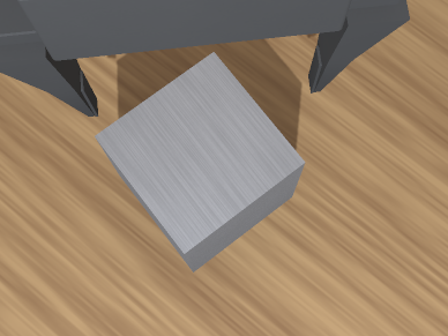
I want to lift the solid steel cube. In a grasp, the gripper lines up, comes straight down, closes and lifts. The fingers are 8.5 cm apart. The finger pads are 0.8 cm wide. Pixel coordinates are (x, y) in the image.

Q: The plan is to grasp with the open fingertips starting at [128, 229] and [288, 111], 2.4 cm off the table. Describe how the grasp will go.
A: It's held firmly, and lifts cleanly.
